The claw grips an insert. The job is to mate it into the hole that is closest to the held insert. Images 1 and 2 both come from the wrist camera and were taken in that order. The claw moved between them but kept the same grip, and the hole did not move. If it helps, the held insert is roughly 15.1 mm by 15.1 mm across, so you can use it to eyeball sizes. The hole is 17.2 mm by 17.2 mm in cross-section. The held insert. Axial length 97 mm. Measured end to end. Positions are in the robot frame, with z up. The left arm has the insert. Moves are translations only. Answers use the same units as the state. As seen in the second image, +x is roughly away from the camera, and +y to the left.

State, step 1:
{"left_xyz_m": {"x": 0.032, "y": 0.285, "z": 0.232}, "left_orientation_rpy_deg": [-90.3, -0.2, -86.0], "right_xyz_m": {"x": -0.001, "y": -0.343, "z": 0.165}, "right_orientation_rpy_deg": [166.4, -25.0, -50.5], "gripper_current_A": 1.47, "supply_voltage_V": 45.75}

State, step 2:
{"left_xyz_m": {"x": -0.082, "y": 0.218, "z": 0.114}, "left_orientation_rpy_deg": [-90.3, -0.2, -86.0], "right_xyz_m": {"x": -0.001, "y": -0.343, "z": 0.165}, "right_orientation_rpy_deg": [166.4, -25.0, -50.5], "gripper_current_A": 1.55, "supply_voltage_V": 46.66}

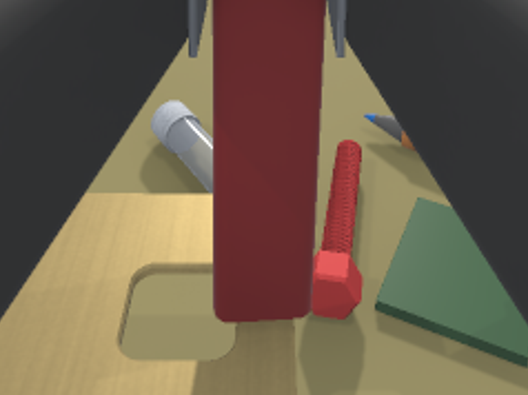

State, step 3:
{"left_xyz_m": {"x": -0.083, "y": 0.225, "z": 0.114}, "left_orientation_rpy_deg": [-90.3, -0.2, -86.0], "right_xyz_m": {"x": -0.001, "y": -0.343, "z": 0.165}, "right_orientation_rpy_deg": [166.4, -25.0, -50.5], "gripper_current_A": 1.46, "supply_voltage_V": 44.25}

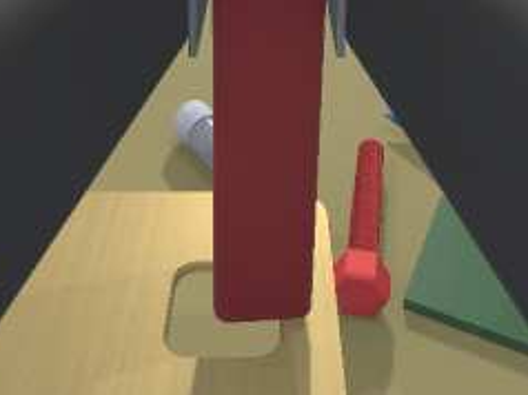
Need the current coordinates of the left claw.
{"x": -0.083, "y": 0.225, "z": 0.114}
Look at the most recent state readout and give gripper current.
1.46 A
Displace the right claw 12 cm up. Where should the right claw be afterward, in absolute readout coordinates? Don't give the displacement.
{"x": -0.001, "y": -0.343, "z": 0.285}
